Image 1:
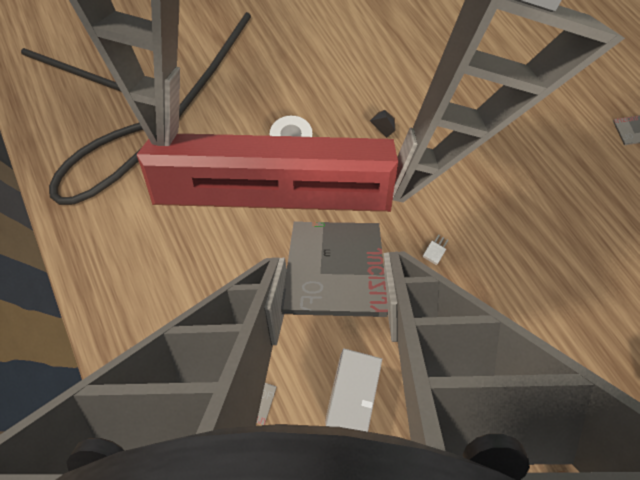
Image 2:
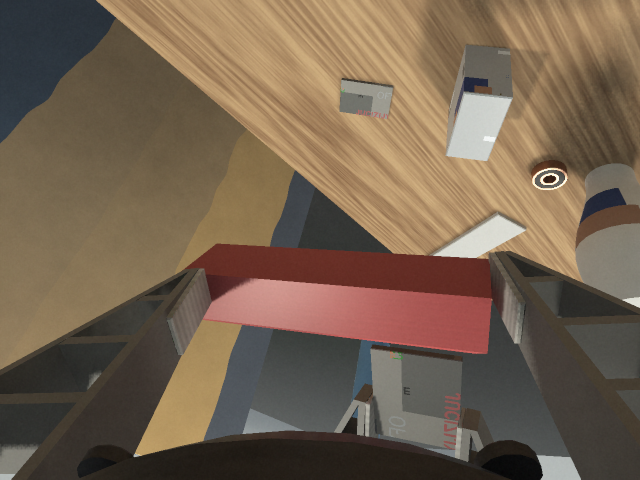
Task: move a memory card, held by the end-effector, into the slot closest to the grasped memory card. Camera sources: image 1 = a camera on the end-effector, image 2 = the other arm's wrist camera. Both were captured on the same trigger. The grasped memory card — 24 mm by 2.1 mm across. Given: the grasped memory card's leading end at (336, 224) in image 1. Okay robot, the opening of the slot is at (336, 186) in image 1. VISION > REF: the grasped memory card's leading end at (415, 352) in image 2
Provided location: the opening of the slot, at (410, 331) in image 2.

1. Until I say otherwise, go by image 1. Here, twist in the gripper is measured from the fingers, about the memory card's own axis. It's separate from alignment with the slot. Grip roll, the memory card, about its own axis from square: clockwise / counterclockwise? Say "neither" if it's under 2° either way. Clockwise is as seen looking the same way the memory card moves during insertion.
Clockwise

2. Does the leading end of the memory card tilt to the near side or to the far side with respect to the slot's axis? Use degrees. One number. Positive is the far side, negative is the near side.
0

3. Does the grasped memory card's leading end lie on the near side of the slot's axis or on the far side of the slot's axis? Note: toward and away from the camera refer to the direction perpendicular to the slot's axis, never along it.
Far side

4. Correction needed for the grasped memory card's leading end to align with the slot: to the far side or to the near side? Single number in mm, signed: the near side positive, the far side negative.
6
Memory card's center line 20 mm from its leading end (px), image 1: (335, 275)
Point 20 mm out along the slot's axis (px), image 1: (335, 229)
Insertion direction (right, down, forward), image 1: [0.03, -0.64, 0.77]
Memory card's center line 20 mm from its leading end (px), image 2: (415, 408)
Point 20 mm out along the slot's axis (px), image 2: (411, 394)
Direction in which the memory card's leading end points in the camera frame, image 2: [-0.09, -0.91, -0.39]
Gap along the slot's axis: 11 mm
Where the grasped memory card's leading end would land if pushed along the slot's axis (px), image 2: (415, 318)
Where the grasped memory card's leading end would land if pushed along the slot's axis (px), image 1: (336, 202)
